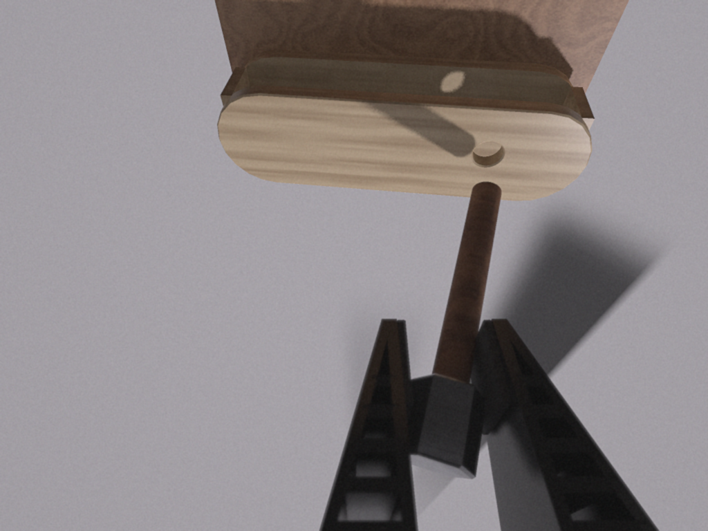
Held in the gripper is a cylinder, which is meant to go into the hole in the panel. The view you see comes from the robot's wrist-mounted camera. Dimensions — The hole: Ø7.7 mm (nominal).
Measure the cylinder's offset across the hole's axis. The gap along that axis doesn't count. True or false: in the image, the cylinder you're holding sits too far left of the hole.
True
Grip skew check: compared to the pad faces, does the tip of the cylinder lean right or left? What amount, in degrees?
17 degrees right
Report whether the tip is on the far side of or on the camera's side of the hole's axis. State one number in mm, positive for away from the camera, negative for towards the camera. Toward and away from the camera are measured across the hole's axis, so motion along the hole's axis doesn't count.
3.2
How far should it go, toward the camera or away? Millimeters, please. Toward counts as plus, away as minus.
+3.2 mm
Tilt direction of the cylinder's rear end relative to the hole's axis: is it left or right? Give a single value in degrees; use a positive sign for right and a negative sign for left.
-12
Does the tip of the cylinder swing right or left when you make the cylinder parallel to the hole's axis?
left
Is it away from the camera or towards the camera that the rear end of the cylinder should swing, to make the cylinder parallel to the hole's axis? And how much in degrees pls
1 degree towards
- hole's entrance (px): [487, 154]
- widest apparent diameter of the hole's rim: 32 px
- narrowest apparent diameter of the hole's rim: 23 px
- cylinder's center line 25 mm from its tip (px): [471, 270]
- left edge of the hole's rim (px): [472, 157]
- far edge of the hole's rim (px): [489, 166]
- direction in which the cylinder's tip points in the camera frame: [0.30, -0.81, 0.50]
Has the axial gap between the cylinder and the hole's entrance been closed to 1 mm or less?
no
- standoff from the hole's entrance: 9.5 mm
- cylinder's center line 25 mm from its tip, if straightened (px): [495, 268]
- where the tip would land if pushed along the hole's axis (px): [484, 164]
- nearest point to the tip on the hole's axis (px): [490, 179]
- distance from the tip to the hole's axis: 3.4 mm
